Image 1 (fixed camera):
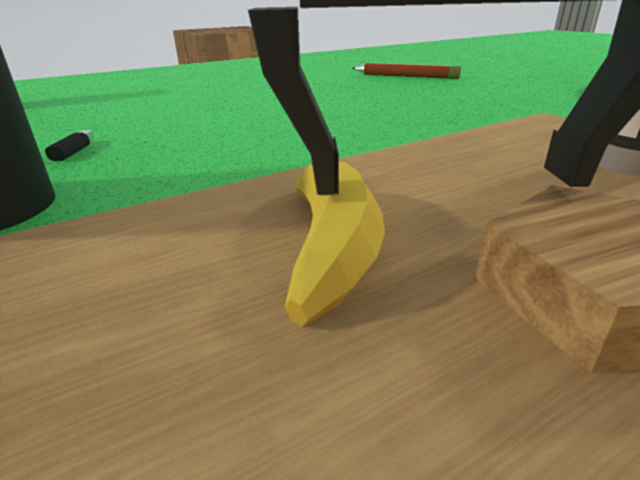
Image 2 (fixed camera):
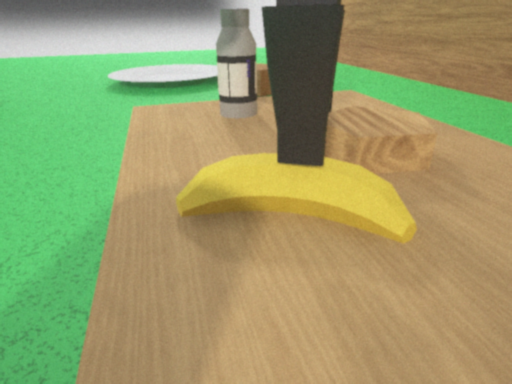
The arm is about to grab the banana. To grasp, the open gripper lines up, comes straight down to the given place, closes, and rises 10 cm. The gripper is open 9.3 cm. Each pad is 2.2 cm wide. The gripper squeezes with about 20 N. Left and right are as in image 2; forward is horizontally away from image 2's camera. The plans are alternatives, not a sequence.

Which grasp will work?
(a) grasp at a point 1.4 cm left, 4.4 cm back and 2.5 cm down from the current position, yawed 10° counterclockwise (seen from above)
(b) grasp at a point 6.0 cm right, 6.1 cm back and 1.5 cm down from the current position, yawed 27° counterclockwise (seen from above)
(a)
